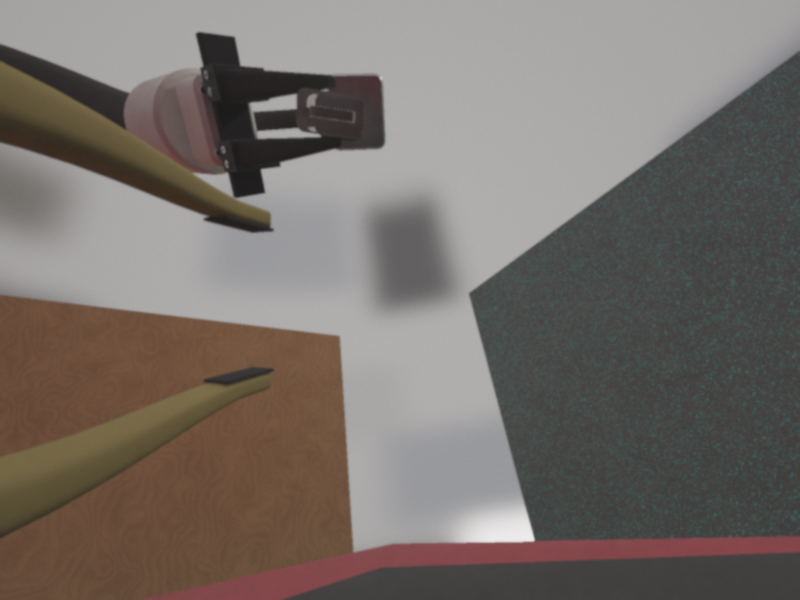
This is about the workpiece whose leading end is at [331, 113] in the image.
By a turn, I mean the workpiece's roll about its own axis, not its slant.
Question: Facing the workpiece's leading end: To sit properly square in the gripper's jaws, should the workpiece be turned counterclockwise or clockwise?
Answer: Counterclockwise
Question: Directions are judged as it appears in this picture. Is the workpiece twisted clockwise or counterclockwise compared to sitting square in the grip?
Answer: Clockwise
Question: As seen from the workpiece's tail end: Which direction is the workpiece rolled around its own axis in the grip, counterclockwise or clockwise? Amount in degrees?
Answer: 10 degrees counterclockwise
